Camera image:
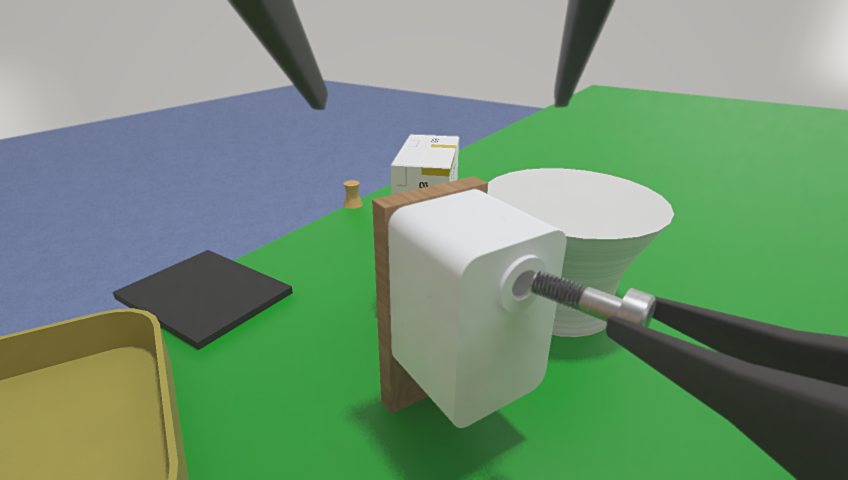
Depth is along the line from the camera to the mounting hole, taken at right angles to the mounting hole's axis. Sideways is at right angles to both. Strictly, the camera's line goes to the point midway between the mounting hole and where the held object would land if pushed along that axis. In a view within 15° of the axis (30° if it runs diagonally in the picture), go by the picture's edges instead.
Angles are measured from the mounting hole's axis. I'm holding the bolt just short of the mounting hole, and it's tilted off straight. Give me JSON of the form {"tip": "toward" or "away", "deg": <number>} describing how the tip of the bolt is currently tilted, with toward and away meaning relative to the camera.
{"tip": "toward", "deg": 15}
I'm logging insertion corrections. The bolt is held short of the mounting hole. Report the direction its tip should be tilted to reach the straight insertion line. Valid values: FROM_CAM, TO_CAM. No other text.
FROM_CAM
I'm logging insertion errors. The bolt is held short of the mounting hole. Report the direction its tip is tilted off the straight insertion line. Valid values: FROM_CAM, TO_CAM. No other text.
TO_CAM
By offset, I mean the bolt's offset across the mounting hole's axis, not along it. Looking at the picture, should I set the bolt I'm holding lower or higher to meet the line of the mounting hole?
lower
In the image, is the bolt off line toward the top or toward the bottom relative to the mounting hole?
Toward the top
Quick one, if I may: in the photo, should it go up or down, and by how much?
Down, 3.0 mm
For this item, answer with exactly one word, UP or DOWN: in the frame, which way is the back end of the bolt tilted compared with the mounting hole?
UP
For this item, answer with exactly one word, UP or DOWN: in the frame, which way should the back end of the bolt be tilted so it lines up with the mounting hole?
DOWN
